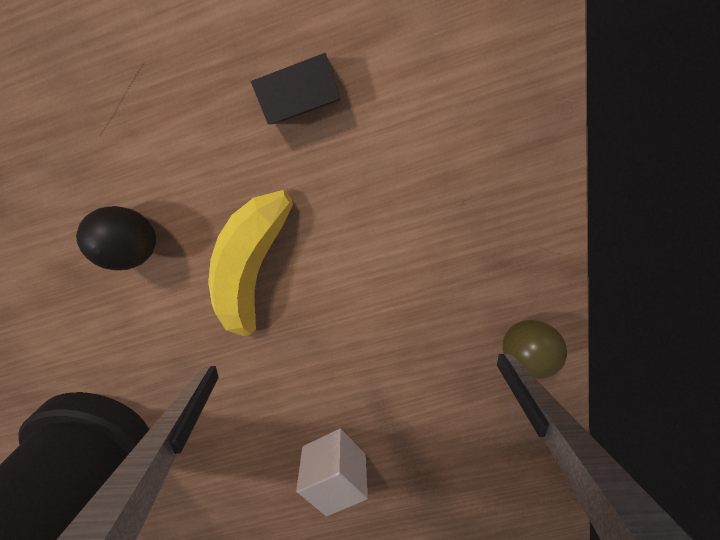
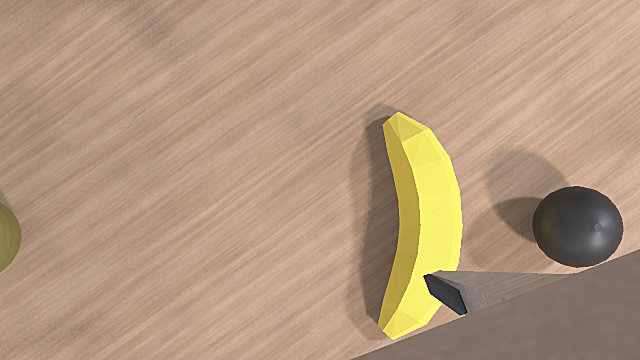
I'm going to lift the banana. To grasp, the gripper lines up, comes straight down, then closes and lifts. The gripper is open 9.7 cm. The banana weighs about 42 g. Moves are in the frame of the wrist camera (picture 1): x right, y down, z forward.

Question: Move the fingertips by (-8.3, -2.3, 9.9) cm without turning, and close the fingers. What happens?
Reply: It's held firmly, and lifts cleanly.

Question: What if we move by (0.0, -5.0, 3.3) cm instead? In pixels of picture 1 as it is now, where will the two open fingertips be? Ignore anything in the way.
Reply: (250, 236) and (466, 228)

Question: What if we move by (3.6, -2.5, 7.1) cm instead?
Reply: (337, 288) and (509, 281)
